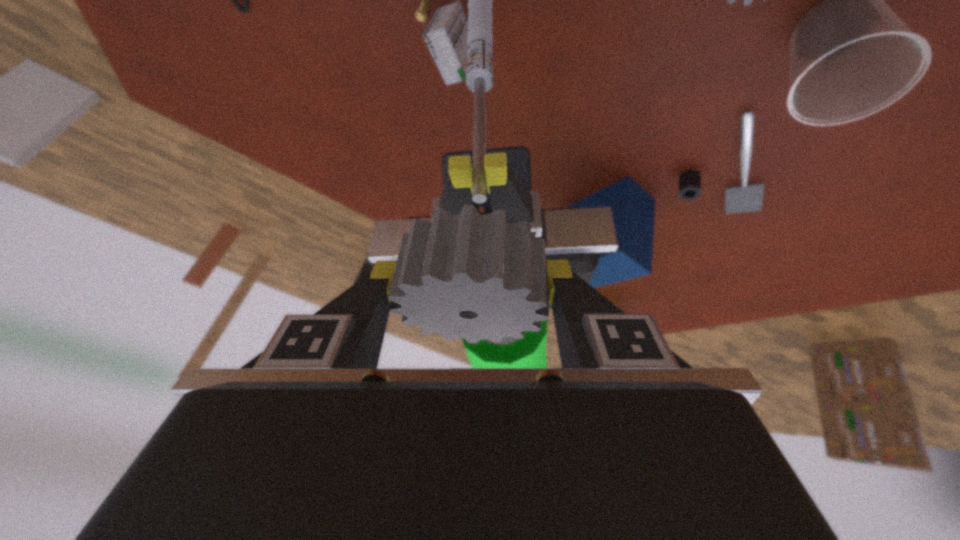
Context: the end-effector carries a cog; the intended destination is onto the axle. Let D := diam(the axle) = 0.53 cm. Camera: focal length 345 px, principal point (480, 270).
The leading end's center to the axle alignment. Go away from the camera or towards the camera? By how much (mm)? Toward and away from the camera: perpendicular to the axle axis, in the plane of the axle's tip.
0.2 mm towards
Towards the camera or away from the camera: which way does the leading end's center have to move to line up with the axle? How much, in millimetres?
0.2 mm towards
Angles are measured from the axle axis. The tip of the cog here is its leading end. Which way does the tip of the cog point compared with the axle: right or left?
Right
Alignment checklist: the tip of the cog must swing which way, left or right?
left
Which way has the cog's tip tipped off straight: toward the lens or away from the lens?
Away from the lens, by 6°.
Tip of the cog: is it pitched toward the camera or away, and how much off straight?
Away, 6°
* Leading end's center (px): (474, 254)
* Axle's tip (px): (479, 198)
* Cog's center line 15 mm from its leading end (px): (470, 292)
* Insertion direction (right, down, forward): [0.00, -0.90, 0.44]
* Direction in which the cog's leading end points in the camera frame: [0.07, -0.84, 0.53]
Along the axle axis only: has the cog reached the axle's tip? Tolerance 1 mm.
No
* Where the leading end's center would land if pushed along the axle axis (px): (474, 199)
